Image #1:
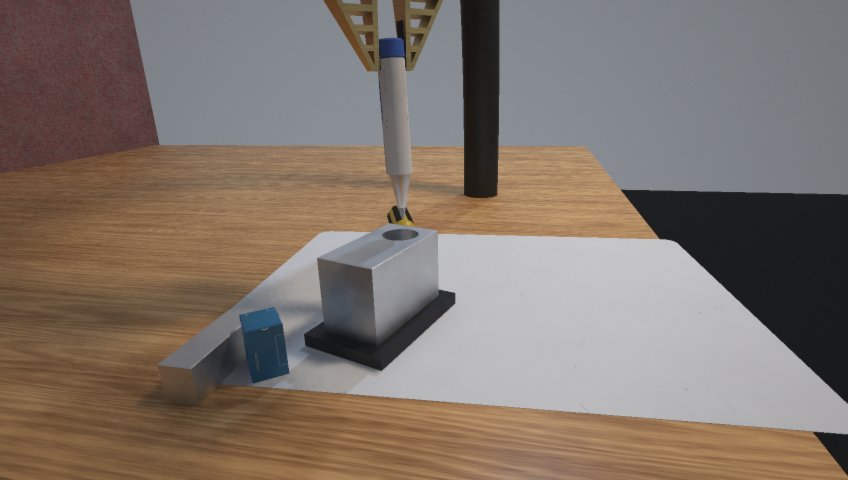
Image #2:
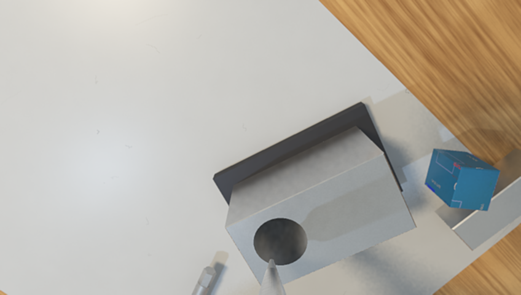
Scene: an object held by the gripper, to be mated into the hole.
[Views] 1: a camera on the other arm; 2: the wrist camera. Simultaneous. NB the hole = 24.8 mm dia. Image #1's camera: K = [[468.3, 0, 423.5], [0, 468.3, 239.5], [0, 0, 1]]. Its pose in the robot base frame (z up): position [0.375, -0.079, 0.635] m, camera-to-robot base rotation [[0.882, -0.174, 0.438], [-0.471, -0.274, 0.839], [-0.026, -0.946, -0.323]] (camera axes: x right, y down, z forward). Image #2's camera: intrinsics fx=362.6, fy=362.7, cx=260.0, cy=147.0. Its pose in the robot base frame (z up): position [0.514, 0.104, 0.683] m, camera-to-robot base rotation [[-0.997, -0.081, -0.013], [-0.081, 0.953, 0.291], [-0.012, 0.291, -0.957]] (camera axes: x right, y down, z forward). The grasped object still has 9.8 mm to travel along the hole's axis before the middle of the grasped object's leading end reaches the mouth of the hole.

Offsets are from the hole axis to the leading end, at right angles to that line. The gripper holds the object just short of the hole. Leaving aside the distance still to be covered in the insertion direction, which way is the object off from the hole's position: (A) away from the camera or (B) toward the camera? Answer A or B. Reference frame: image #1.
A
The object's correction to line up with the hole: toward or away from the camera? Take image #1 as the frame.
Toward
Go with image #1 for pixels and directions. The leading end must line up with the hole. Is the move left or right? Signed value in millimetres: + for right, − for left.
-2
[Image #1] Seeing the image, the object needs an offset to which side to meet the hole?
The left
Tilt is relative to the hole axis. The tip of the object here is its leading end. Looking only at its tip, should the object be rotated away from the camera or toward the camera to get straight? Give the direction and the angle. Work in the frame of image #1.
Away from the camera, 4°
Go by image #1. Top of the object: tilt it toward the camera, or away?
Toward
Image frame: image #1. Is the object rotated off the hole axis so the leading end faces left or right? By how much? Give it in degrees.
2° right
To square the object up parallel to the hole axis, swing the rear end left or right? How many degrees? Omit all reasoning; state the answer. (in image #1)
2° right
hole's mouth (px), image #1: (400, 234)
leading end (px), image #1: (402, 218)
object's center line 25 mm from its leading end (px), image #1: (400, 181)
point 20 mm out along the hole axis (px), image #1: (399, 205)
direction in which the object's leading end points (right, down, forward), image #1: [0.06, 0.96, 0.26]
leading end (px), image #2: (271, 260)
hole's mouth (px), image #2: (280, 242)
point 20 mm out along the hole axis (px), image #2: (282, 268)
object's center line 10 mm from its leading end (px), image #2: (271, 276)
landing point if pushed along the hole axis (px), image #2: (271, 248)
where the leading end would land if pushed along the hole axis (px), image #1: (403, 232)
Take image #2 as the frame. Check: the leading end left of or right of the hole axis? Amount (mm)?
4 mm left
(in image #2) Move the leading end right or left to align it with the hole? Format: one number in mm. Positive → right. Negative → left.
4
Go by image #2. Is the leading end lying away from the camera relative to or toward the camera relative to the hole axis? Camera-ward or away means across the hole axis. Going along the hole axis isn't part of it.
away
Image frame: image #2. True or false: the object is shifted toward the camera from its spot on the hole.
False
